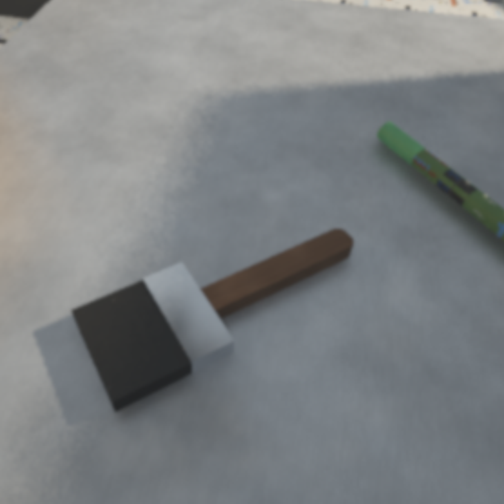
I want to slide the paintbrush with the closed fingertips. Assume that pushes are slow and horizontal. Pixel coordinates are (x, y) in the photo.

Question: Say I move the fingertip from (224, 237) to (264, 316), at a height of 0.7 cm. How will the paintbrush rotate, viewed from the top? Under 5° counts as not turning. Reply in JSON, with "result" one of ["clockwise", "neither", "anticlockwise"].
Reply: {"result": "clockwise"}
